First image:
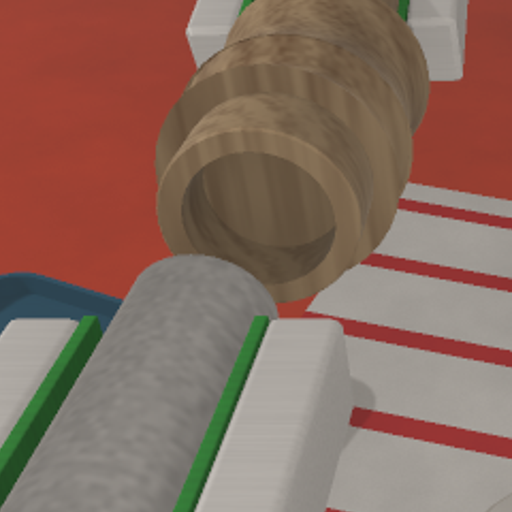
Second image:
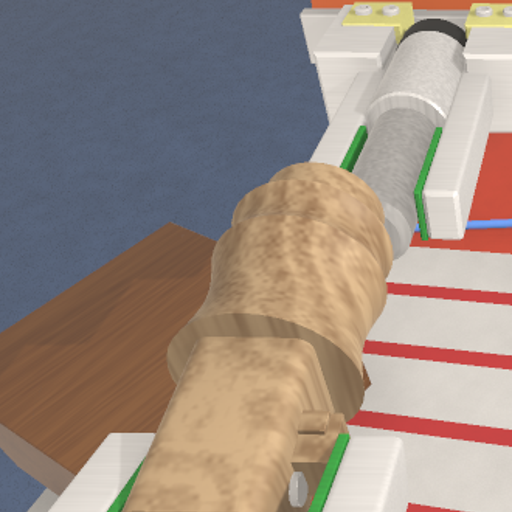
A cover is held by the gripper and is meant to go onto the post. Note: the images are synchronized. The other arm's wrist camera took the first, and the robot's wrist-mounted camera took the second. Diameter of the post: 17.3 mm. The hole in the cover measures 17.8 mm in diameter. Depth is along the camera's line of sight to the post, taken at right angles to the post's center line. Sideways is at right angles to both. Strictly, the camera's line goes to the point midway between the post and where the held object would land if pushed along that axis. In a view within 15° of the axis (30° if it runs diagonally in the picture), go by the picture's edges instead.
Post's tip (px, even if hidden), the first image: (210, 304)
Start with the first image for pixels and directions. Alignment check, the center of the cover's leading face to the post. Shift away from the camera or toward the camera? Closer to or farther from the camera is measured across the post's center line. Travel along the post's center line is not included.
Away
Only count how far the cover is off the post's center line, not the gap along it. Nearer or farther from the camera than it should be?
nearer
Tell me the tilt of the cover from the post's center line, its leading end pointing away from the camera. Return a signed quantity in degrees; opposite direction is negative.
-5
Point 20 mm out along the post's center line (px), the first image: (254, 212)
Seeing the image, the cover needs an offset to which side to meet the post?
The left
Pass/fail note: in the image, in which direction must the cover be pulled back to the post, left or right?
Left
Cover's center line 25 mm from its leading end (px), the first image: (301, 132)
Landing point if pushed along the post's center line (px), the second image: (331, 199)
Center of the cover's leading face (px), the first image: (259, 220)
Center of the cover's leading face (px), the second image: (325, 210)
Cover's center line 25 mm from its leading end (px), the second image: (296, 297)
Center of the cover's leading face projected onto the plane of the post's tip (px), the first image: (249, 240)
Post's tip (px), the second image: (369, 236)
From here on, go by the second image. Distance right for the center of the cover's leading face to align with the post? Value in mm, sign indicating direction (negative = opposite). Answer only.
9.9
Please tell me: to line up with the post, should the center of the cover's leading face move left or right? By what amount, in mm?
Right, 9.9 mm
